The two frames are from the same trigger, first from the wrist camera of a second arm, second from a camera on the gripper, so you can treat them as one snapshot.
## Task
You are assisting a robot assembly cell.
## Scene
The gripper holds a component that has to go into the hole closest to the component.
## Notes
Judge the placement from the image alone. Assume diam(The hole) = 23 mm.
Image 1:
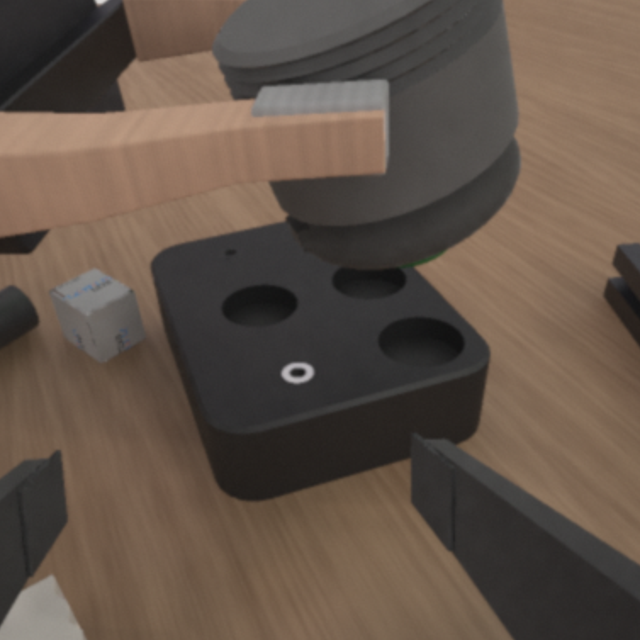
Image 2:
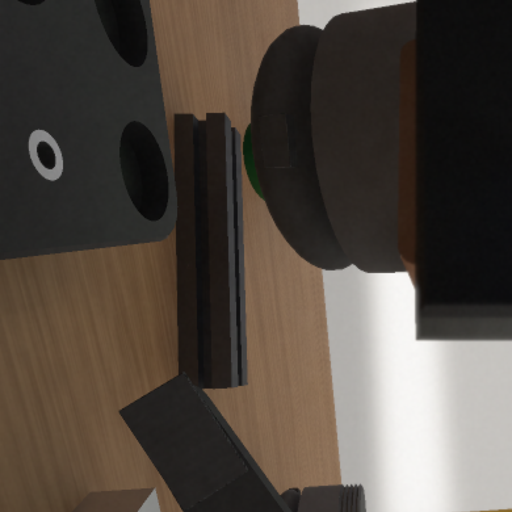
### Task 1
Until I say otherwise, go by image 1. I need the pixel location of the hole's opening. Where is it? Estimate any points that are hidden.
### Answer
(420, 340)
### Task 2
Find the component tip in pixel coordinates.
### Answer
(416, 241)
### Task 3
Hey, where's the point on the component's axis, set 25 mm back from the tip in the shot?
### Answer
(389, 149)
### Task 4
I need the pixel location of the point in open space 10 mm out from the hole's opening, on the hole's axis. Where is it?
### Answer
(423, 309)
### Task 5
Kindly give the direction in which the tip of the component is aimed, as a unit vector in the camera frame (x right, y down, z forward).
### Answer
[0.37, 0.64, 0.67]
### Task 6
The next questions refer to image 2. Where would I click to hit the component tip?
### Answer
(267, 161)
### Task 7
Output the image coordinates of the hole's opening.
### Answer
(146, 172)
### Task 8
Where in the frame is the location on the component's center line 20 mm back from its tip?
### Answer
(345, 155)
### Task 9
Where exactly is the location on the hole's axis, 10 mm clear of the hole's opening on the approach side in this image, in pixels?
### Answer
(189, 171)
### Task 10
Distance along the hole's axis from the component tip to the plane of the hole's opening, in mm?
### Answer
29 mm
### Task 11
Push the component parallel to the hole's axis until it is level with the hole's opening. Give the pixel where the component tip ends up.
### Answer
(140, 165)
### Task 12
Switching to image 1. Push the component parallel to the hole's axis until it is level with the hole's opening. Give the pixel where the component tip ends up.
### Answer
(410, 340)
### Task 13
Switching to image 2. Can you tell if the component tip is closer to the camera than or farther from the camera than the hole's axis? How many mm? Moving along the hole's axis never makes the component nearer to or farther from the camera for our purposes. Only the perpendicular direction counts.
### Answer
2 mm closer
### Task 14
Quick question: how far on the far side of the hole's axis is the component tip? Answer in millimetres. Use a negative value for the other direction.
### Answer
-2
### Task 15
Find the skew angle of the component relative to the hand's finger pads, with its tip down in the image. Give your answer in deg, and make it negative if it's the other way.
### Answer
-4
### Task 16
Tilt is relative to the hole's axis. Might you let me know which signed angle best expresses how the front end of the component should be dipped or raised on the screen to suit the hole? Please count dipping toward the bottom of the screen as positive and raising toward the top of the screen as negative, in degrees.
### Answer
-2°
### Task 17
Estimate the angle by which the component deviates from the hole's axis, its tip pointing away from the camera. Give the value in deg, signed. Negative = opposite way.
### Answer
18
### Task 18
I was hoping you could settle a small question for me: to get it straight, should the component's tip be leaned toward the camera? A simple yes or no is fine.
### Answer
Yes
